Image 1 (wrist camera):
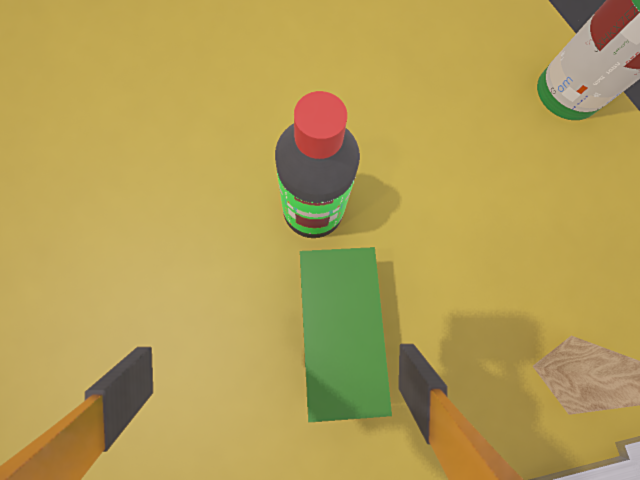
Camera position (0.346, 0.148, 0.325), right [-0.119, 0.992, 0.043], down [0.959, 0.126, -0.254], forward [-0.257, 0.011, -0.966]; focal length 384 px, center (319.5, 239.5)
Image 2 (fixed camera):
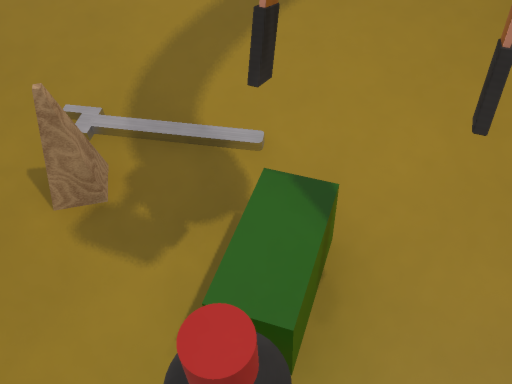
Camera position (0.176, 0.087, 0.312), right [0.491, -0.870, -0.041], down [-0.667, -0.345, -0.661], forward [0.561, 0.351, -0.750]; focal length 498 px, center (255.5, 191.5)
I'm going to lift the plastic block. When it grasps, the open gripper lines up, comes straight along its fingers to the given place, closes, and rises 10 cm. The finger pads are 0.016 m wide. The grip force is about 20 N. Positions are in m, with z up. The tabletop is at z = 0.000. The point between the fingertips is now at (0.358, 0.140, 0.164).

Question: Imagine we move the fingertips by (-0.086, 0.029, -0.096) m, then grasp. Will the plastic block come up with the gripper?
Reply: No

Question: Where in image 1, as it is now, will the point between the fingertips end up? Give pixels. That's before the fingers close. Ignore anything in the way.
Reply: (345, 235)

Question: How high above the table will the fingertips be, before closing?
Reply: 0.068 m
